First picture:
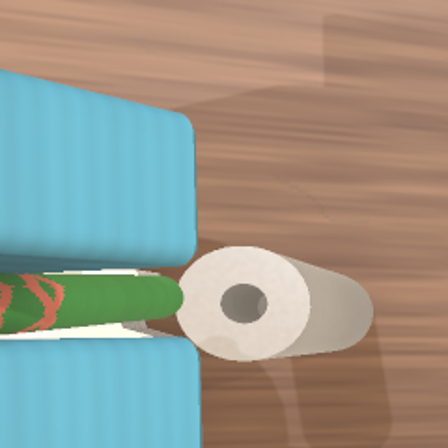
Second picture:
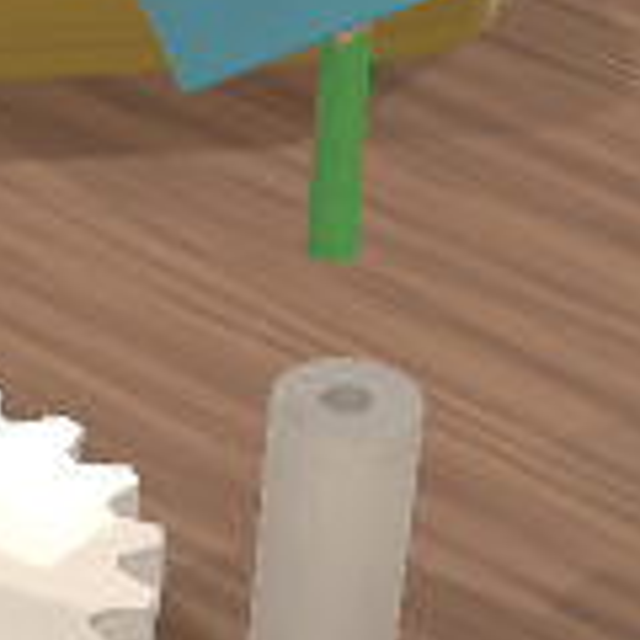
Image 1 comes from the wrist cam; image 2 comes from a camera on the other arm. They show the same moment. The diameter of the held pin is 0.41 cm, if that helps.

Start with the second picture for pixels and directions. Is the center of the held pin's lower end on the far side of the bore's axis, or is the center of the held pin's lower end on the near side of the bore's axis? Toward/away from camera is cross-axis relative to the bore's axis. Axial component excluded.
far side
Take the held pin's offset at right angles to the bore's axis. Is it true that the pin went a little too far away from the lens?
Yes
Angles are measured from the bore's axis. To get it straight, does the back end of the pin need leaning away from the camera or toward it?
Away from the camera
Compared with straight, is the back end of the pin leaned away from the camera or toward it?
Toward the camera
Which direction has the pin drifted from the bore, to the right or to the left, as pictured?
It has drifted to the left.
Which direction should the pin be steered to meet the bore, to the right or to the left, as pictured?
It should be steered to the right.
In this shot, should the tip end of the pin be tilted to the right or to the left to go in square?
It should be tilted to the left.
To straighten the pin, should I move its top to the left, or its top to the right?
Top to the right
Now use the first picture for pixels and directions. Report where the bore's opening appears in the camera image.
(244, 303)
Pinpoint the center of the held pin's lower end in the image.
(157, 296)
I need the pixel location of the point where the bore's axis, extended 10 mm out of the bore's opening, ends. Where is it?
(211, 300)
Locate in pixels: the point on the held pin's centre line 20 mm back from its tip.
(37, 302)
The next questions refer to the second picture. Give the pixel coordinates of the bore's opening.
(347, 399)
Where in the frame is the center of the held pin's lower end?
(331, 249)
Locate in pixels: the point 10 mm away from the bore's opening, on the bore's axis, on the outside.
(358, 299)
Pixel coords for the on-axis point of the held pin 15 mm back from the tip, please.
(341, 94)
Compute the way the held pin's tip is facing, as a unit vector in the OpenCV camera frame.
[0.04, 0.76, 0.65]
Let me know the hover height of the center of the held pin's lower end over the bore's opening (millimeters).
13.4 mm
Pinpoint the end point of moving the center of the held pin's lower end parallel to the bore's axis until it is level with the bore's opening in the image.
(318, 384)
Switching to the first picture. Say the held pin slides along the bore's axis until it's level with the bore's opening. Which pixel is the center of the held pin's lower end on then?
(209, 301)
